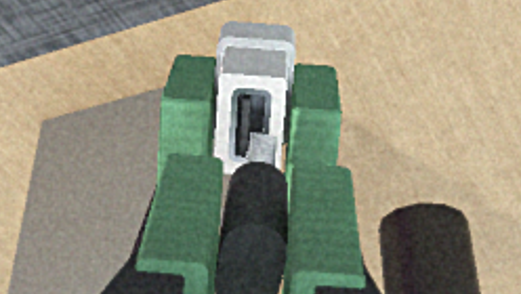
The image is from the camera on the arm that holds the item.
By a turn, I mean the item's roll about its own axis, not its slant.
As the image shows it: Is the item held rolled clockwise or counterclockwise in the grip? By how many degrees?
Clockwise, 7°
